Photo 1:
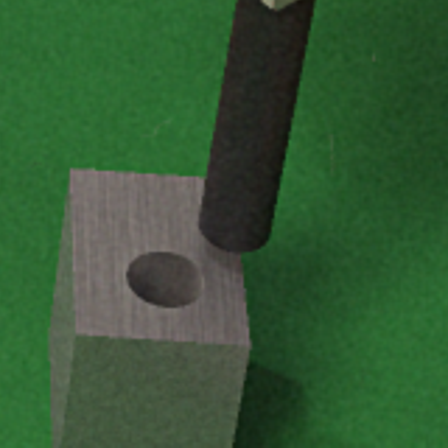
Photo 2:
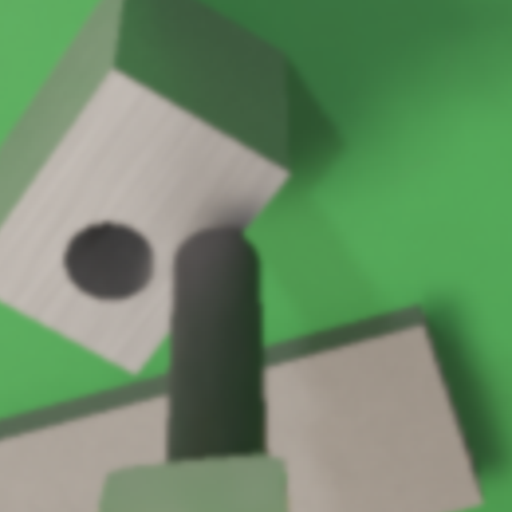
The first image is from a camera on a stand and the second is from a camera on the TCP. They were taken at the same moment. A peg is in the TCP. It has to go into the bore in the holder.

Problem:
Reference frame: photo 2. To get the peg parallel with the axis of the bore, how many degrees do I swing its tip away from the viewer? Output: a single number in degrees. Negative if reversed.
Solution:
0
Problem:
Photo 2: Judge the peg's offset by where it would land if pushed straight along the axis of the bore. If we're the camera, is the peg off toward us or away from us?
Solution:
toward us
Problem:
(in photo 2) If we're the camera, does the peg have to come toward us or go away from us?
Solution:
away from us
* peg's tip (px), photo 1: [233, 230]
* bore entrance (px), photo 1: [165, 279]
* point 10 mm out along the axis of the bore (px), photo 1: [173, 225]
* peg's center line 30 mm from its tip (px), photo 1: [264, 64]
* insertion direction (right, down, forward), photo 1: [-0.06, 0.85, 0.53]
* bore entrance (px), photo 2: [109, 262]
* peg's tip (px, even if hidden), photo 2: [216, 263]
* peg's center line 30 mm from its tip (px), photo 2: [217, 412]
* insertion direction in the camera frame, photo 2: [0.00, -0.46, 0.89]
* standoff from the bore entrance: 2.4 mm
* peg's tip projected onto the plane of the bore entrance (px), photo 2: [217, 253]
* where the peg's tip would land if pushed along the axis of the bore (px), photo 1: [231, 243]
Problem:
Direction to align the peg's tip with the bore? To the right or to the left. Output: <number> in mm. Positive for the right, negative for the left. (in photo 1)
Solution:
-8.2
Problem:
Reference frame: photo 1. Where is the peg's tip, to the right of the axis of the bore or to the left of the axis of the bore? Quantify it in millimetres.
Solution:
right, 8.2 mm
